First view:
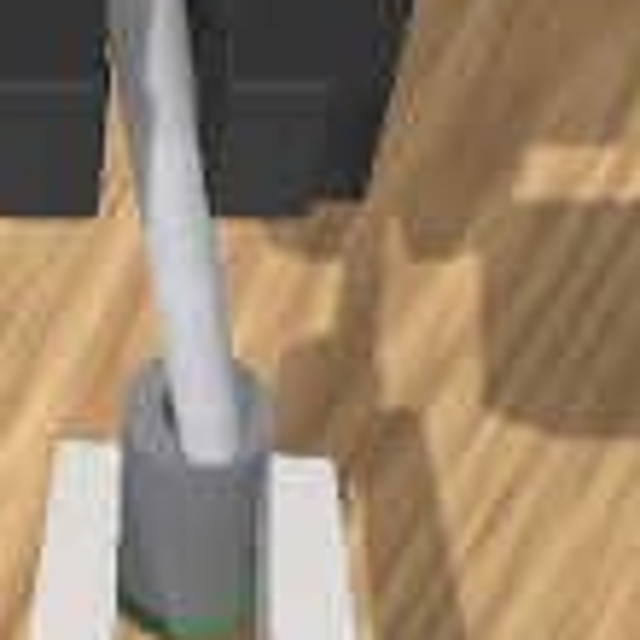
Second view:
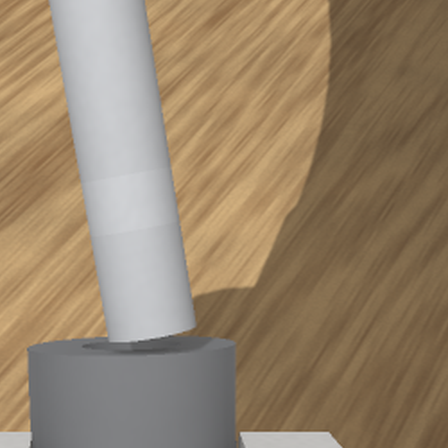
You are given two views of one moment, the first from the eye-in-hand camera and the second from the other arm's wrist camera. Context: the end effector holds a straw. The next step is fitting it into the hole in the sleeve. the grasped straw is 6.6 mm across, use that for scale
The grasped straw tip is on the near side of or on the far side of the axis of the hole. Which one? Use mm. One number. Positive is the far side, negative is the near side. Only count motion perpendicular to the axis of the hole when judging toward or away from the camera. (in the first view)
-4.2
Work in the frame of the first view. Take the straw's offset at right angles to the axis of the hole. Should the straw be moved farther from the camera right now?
Yes
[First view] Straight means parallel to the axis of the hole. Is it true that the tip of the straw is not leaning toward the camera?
Yes
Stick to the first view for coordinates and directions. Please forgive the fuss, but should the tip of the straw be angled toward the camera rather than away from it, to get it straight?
Yes
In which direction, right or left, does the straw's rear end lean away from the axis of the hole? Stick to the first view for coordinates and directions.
Left
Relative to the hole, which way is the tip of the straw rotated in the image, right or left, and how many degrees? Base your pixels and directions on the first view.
Right, 8 degrees
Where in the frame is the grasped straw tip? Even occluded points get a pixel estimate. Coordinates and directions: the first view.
[211, 437]
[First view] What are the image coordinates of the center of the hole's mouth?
[196, 409]
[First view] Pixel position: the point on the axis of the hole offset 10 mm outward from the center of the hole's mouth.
[202, 353]
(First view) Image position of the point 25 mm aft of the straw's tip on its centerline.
[188, 293]
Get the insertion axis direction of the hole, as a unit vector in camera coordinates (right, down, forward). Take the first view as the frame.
[0.04, 0.69, 0.72]
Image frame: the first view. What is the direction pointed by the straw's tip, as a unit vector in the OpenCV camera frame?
[0.19, 0.67, 0.72]
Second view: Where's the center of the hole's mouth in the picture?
[131, 344]
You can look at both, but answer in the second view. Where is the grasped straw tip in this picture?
[152, 333]
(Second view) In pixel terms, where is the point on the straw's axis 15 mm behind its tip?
[117, 125]
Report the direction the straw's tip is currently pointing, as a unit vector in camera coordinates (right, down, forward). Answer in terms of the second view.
[0.18, 0.96, 0.24]
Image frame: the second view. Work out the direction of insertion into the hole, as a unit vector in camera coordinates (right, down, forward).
[0.03, 0.98, 0.21]
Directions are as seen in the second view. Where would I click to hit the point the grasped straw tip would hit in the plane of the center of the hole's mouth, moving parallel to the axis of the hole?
[152, 349]
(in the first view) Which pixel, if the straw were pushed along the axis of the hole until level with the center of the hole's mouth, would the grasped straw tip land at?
[210, 444]
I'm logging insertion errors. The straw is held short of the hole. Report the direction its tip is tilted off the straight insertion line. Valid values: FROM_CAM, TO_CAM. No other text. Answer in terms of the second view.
FROM_CAM
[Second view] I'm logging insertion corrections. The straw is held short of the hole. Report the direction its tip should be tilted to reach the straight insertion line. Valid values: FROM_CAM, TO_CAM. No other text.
TO_CAM
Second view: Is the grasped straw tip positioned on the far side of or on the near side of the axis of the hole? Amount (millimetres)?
4.3 mm to the near side
